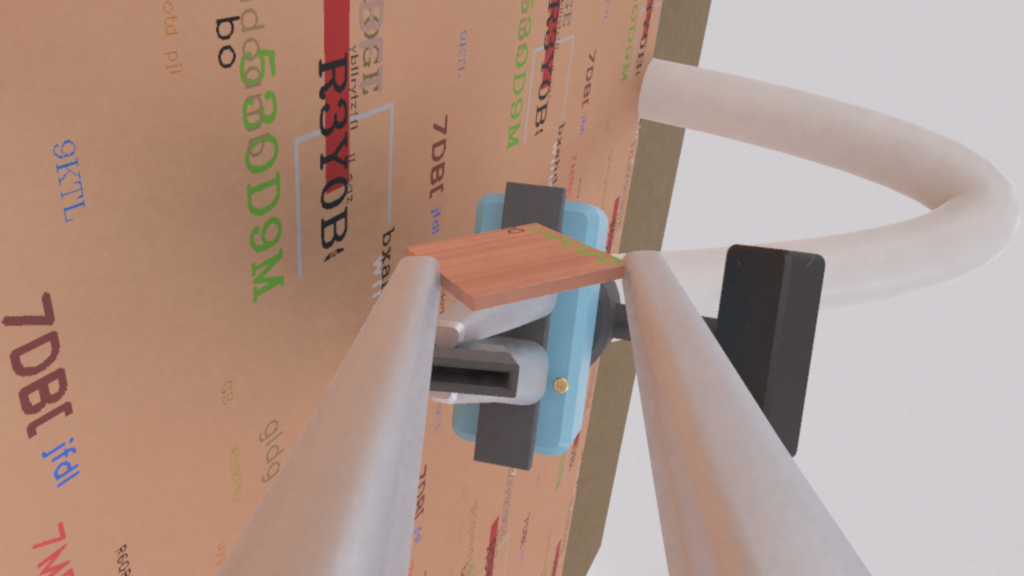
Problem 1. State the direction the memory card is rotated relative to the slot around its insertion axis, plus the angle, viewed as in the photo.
counterclockwise, 15°
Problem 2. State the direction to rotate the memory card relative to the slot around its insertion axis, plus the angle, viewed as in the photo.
clockwise, 15°
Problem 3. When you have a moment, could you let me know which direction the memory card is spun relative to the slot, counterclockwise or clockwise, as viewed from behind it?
Counterclockwise
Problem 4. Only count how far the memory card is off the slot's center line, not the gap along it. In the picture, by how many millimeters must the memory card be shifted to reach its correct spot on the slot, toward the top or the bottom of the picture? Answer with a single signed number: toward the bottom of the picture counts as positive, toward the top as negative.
+28.6 mm
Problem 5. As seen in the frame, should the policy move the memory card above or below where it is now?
Below
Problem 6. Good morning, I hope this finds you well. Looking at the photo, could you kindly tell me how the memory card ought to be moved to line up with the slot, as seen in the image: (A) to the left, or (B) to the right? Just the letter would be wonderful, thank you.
A
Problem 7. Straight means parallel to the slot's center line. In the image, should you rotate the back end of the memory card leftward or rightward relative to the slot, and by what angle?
Leftward, 15°
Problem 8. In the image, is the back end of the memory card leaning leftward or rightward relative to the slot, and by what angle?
Rightward, 15°
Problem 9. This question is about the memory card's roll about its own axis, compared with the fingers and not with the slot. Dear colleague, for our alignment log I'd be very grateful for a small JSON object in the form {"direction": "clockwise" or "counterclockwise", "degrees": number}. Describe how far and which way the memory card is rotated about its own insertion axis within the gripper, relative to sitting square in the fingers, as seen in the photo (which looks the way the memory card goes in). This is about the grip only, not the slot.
{"direction": "counterclockwise", "degrees": 4}
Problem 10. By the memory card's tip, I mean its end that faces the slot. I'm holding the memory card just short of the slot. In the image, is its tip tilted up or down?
Up
